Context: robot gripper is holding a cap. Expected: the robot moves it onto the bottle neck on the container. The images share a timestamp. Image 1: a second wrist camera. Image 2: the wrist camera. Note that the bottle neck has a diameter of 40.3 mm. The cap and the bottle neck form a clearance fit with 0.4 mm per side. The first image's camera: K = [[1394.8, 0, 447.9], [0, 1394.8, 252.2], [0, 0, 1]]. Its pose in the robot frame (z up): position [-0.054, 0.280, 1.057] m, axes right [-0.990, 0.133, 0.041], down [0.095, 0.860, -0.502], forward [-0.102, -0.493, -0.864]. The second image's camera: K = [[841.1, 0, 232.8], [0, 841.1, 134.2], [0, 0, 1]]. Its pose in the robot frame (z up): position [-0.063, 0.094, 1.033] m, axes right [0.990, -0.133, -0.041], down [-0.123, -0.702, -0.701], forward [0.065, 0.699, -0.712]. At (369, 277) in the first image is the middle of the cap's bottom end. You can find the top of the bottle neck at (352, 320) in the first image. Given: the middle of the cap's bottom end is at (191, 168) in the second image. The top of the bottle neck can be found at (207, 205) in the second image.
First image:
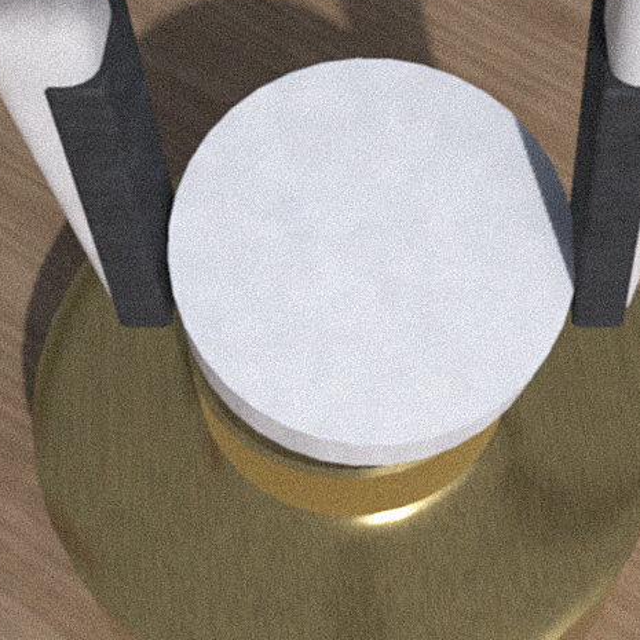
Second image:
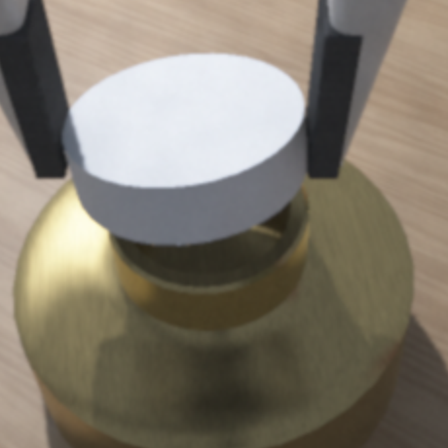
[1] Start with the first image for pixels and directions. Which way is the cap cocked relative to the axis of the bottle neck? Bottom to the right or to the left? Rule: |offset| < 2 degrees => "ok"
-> Left

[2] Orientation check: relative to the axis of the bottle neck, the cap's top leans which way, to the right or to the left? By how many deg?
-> 3 degrees right

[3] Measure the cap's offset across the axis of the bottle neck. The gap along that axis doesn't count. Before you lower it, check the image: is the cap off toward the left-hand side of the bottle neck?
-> No

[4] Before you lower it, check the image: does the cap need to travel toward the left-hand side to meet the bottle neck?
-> Yes

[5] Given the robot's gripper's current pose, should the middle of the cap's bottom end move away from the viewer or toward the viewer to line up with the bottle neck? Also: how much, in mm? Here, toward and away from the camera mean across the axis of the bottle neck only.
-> 0.1 mm away

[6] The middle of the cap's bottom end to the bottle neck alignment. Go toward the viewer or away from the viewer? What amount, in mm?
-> 0.1 mm away

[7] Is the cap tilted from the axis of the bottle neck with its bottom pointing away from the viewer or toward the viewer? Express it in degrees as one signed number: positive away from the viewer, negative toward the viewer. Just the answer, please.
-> 12

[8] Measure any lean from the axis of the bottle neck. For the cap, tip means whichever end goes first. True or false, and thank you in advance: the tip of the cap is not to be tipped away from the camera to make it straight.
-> True
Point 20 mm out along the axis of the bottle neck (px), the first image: (348, 237)
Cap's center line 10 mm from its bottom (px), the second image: (184, 124)
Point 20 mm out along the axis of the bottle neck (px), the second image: (200, 134)
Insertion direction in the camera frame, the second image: [0.04, 0.70, 0.71]
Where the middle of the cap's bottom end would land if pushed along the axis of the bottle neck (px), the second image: (195, 205)
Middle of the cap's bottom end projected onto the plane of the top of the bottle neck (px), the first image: (370, 321)

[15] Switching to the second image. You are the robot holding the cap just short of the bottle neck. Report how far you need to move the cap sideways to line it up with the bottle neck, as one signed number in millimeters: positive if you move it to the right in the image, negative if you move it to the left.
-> +2.2 mm

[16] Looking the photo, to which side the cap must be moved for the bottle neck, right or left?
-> Right

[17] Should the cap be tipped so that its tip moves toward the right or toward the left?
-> Its tip should move toward the left.

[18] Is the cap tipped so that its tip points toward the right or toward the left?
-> Its tip points toward the right.
